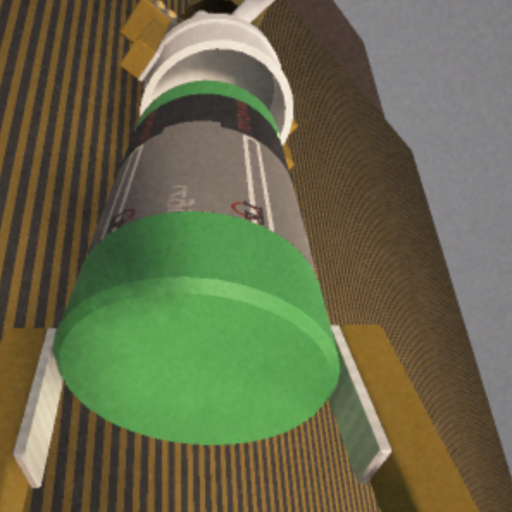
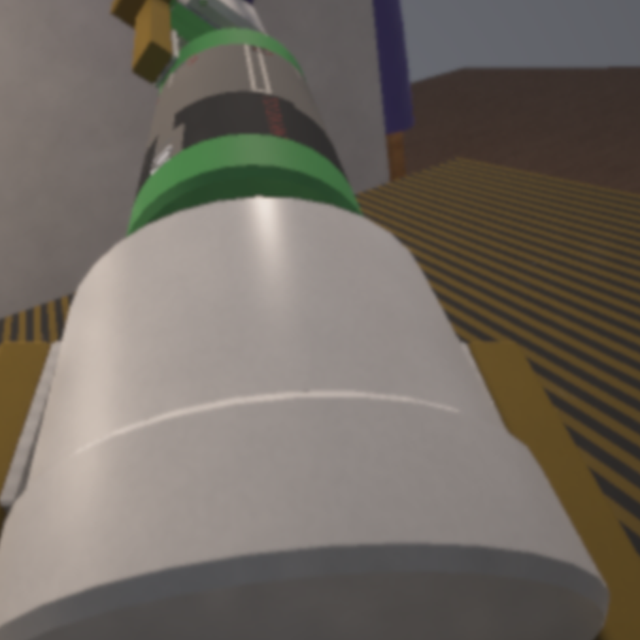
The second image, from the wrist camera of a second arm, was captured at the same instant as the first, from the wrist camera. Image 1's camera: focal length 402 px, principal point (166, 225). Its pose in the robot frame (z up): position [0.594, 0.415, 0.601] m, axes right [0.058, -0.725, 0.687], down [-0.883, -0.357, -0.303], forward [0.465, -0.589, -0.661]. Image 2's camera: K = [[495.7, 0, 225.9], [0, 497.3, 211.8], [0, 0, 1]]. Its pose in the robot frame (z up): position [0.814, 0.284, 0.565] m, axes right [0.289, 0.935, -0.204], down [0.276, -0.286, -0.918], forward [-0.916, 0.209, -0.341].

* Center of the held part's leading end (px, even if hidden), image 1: (204, 151)
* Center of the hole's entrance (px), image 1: (215, 121)
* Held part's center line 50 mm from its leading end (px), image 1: (200, 220)
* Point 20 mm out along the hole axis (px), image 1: (217, 139)
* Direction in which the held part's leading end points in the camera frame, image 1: [0.10, -0.62, 0.78]
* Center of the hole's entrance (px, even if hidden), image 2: (250, 341)
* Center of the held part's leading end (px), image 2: (248, 278)
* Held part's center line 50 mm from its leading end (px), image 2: (239, 175)
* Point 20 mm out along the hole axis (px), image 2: (241, 272)
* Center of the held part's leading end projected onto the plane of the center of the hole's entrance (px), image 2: (259, 360)
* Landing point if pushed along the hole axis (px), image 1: (203, 128)

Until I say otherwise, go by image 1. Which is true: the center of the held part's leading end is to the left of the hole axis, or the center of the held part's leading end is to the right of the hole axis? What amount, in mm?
Left, 6.0 mm

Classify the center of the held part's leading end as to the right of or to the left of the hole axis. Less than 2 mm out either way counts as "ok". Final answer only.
Left

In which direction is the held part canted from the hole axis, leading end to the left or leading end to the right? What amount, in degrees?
Right, 3 deg

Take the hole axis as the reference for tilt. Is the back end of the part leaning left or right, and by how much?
Left, 3°

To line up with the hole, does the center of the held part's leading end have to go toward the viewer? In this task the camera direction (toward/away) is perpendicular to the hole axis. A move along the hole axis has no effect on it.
Yes

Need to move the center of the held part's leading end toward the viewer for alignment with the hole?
Yes
